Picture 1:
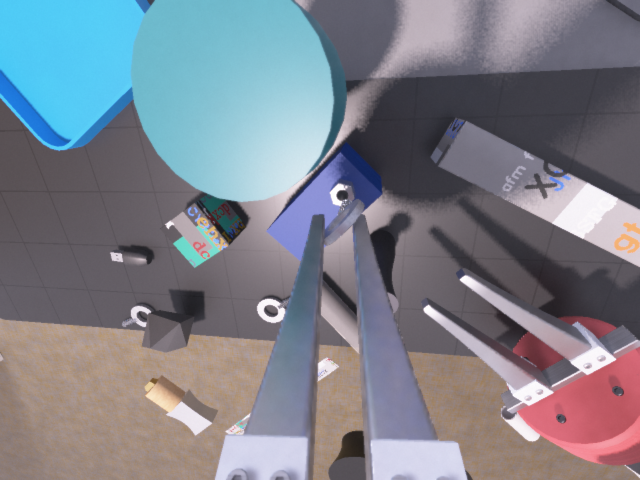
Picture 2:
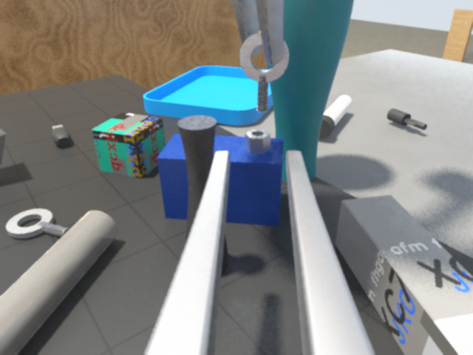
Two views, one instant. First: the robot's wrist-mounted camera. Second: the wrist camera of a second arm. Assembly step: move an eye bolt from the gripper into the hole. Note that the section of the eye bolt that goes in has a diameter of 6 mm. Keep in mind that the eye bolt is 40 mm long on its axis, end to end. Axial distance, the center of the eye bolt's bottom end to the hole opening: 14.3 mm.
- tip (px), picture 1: [347, 204]
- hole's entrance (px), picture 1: [342, 195]
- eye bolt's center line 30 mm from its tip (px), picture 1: [341, 224]
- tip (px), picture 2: [262, 110]
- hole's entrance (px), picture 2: [257, 133]
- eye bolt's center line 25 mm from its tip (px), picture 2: [263, 62]
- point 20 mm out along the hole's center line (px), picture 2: [258, 98]
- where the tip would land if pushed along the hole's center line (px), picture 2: [261, 135]
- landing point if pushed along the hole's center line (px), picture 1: [349, 196]
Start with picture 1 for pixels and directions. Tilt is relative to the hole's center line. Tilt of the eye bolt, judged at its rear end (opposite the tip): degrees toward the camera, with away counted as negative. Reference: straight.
2°
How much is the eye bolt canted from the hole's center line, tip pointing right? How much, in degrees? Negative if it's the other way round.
+1
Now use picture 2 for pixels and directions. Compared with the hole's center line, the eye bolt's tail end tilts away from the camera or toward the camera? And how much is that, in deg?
away, 1 deg
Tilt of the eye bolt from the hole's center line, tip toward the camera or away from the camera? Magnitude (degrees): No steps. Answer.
toward, 1 deg
